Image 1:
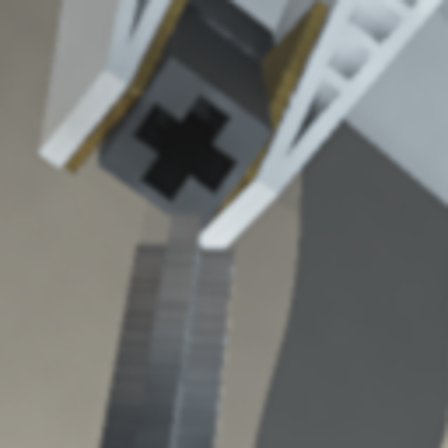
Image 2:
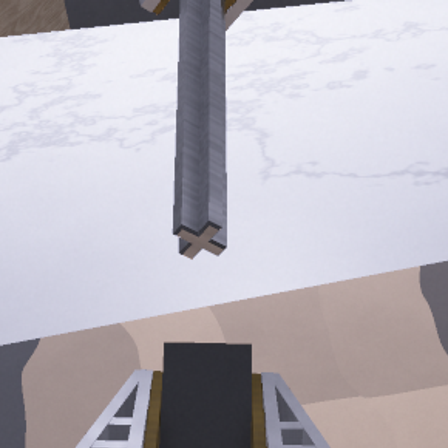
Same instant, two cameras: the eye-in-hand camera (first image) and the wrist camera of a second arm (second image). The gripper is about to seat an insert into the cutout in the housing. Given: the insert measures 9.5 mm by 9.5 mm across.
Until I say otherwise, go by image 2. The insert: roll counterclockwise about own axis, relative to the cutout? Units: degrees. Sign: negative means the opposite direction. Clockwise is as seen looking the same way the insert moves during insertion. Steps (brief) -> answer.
Across its tip, its midline runs from x=179, y=232 to x=220, y=252
Matched to the cutout, that would run from x=175, y=242 to x=224, y=243
So it's rolled about 33° counterclockwise
=> 33
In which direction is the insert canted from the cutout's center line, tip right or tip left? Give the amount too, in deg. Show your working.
Tip at x=200, y=242
50 mm back along its center line: x=202, y=60
If it were straight, that would be at x=206, y=26
The difference has a component of 3.5 px left
At about 5.08 px/mm, that's 3.5 / 5.08 = 0.7 mm
Its tail end leans asin(0.7 / 50) = 1° that way, so its tip points right
=> right, 1°
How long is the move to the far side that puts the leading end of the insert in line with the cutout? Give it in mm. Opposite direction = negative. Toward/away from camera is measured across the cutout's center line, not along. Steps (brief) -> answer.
Image 2: tip at x=200, y=242, cutout at x=207, y=363
Image 1: tip at x=185, y=256, cutout at x=185, y=149
Let g be the gap along the axis, d the offset away from image 2's camera, and s the offset to the right in image 2
s ≈ -1.7 mm
In image 2 it looks 20.7 mm out along the axis: 0.88 g - 0.47 d = 20.7
In image 1 it looks 9.8 mm out along the axis: 0.26 g + 0.75 d - 0.61 s = 9.8
Solving: g = 25.1 mm, d = 3.0 mm
=> -3.0
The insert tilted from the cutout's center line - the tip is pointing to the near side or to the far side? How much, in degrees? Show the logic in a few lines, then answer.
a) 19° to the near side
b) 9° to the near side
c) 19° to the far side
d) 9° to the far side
Tip at x=200, y=242
50 mm back along its center line: x=202, y=60
If it were straight, that would be at x=206, y=26
The difference has a component of 31.5 px to the far side
At about 4.07 px/mm, that's 31.5 / 4.07 = 7.7 mm
Its tail end leans asin(7.7 / 50) = 9° that way, so its tip points to the near side
=> b
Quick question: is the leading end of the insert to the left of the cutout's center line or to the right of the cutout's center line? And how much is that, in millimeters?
left, 1.7 mm
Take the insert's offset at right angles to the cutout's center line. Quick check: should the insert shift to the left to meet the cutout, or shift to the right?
It should shift to the right.
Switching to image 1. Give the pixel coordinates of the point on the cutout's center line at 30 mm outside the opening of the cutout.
x=190, y=236
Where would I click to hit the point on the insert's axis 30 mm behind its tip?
x=163, y=412
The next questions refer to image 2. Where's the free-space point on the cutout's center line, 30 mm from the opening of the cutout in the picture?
x=210, y=208
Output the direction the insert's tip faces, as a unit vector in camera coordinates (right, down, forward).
[0.00, 0.86, -0.52]
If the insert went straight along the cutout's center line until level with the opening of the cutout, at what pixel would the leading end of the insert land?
x=196, y=372
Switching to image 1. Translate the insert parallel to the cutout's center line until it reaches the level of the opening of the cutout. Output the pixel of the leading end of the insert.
x=182, y=182
